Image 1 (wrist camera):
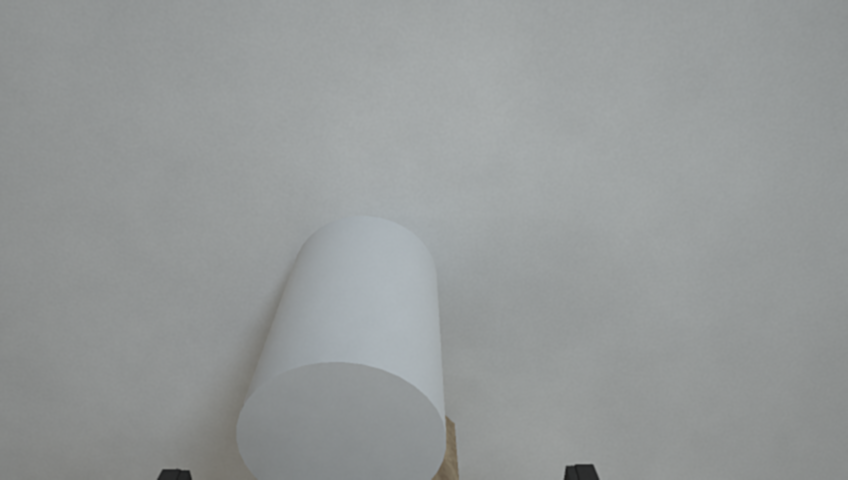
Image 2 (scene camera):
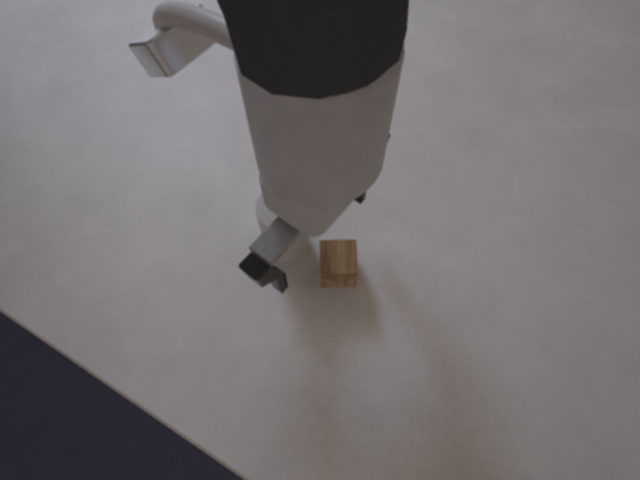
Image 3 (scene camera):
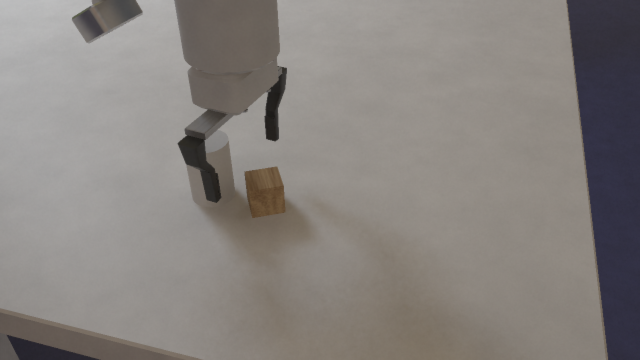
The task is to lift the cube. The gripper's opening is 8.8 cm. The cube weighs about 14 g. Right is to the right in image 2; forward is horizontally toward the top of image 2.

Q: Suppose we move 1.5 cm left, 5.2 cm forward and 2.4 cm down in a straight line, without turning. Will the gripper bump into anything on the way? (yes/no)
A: yes
